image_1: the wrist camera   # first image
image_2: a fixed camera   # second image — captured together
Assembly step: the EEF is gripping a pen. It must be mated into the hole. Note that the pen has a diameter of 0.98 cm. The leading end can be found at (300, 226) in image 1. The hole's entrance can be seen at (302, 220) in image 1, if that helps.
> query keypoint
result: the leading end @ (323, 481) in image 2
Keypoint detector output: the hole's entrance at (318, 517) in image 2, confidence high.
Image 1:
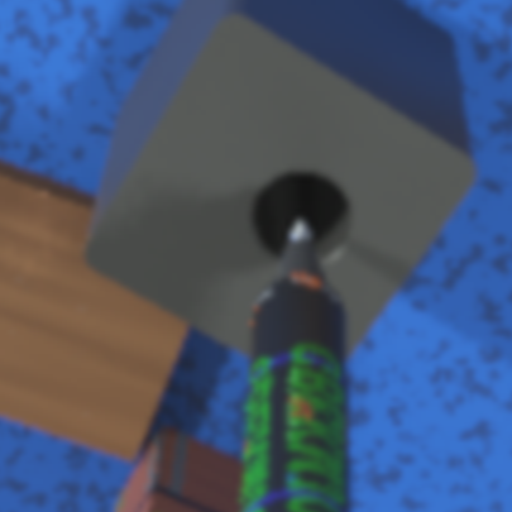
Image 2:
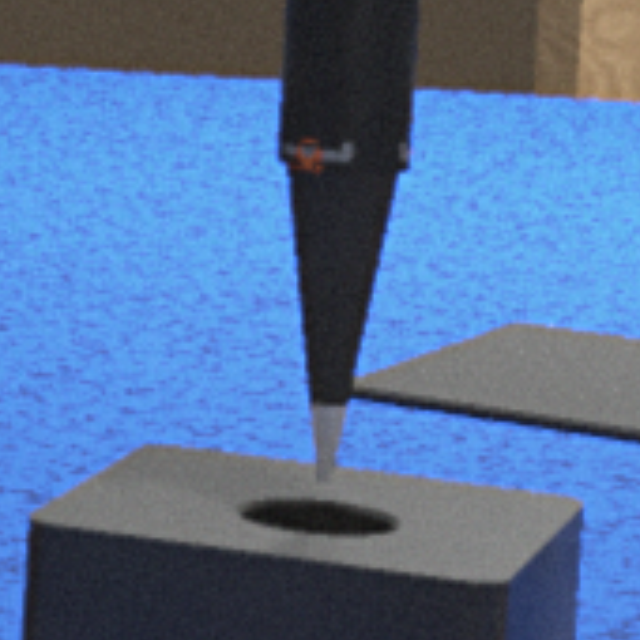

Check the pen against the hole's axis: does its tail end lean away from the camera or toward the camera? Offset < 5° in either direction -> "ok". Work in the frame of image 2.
ok
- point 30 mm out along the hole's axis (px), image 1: (299, 338)
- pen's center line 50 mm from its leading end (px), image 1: (297, 448)
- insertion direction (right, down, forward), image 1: [0.00, -0.60, 0.80]
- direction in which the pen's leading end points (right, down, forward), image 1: [0.00, -0.60, 0.80]
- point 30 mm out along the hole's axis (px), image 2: (344, 107)
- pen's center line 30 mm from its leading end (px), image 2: (348, 73)
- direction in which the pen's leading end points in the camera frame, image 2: [-0.06, 1.00, -0.01]
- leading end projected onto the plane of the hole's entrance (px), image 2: (321, 516)
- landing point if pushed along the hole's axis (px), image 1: (301, 217)
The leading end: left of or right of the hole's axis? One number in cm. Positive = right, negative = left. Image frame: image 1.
-0.02
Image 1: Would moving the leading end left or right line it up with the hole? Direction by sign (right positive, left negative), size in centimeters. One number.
0.02
